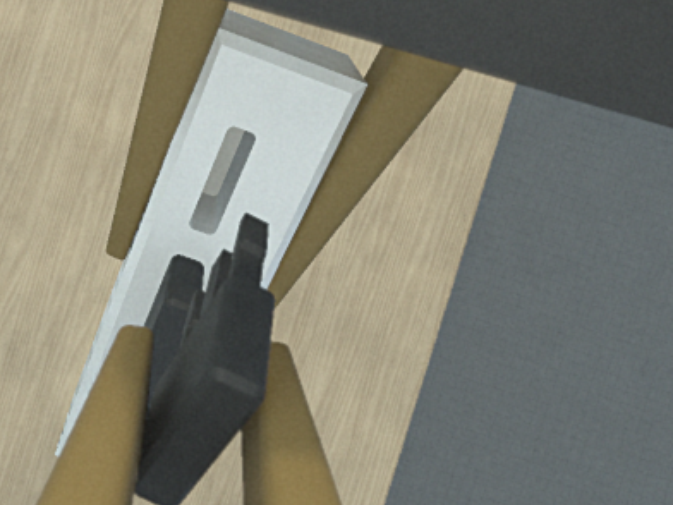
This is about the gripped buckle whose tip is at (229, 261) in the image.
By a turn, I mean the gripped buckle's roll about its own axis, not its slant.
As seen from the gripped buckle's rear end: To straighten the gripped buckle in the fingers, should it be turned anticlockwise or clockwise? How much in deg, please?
Anticlockwise, 20°

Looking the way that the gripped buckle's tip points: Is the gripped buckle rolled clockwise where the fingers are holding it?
Yes

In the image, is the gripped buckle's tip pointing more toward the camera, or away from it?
Away
